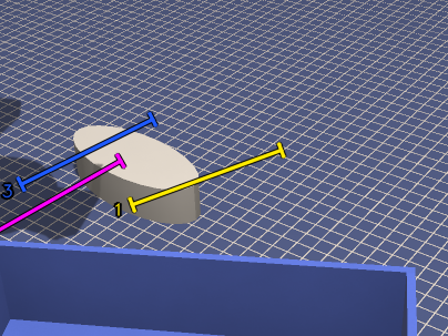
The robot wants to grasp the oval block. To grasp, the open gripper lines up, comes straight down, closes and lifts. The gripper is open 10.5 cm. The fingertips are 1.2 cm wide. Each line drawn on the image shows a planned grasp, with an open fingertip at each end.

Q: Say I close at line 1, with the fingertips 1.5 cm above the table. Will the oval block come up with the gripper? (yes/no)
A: no
